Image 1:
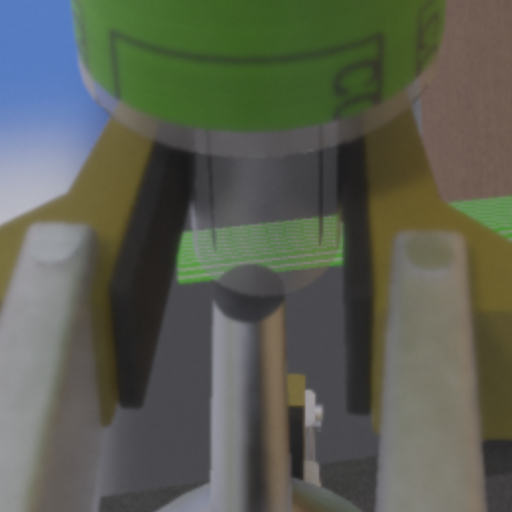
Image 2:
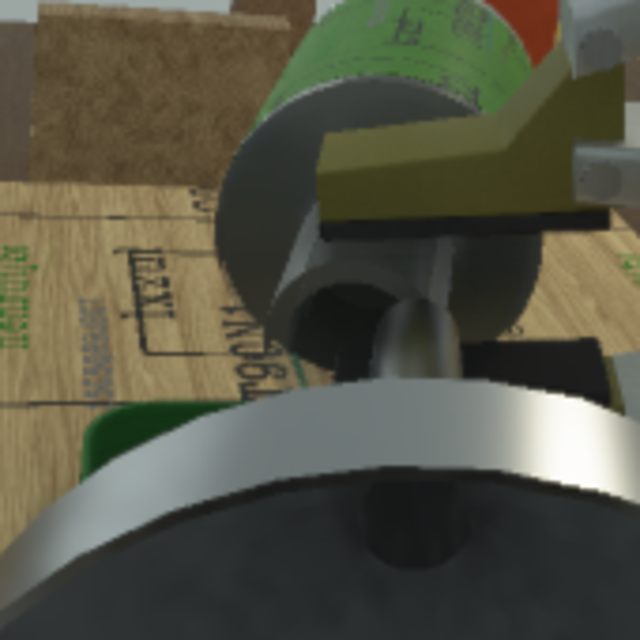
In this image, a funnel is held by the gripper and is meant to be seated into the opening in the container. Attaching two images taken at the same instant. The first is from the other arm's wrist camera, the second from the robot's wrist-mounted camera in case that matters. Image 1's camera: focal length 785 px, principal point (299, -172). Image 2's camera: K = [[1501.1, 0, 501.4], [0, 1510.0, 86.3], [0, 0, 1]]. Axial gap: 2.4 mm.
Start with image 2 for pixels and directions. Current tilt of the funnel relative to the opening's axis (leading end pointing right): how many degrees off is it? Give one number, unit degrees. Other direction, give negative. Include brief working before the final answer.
Leading end at (416, 337)
50 mm back along its center line: (414, 603)
If it were straight, that would be at (373, 612)
The difference has a component of 38.2 px right
At about 12.7 px/mm, that's 38.2 / 12.7 = 3.0 mm
Its rear end leans asin(3.0 / 50) = 3° that way, so its leading end points left
Answer: -3
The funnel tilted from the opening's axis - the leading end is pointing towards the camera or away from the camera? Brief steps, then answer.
Leading end at (416, 337)
50 mm back along its center line: (414, 603)
If it were straight, that would be at (373, 612)
The difference has a component of 16.3 px towards the camera
At about 11.1 px/mm, that's 16.3 / 11.1 = 1.5 mm
Its rear end leans asin(1.5 / 50) = 2° that way, so its leading end points away from the camera
Answer: Away
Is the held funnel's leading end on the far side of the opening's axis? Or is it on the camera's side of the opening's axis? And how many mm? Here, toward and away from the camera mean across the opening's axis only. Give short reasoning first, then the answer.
Image 2: leading end at (416, 337), opening at (352, 344)
Image 1: leading end at (249, 292), opening at (267, 230)
Let g be the gap along the axis, d the offset away from image 2's camera, and s the offset to the right in image 2
s ≈ 6.9 mm
In image 2 it looks -2.4 mm out along the axis: 0.44 g + 0.9 d - 0.04 s = -2.4
In image 1 it looks 6.9 mm out along the axis: 0.7 g - 0.1 d + 0.71 s = 6.9
Solving: g = 2.4 mm, d = -3.5 mm
Answer: 3.5 mm to the camera's side
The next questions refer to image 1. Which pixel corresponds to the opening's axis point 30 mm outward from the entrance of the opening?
(271, 387)
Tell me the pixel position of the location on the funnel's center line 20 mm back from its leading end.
(250, 411)
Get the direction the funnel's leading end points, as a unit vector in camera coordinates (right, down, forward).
[0.01, -0.97, -0.26]
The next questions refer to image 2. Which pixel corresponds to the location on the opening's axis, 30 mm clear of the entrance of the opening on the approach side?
(317, 484)
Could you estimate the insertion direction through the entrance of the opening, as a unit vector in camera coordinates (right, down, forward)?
[0.01, -0.27, 0.96]
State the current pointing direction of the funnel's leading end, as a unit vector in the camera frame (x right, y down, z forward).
[-0.05, -0.25, 0.97]
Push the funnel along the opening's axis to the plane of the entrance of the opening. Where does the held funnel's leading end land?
(418, 328)
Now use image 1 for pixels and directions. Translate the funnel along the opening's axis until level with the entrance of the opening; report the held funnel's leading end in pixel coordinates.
(248, 277)
